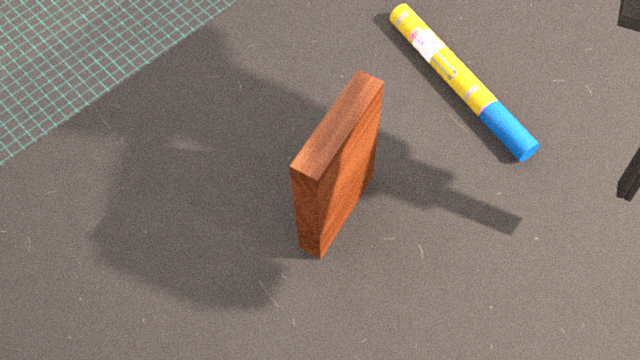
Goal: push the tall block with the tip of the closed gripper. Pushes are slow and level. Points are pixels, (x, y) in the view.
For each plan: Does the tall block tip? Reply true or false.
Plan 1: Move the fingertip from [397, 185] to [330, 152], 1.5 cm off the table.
false
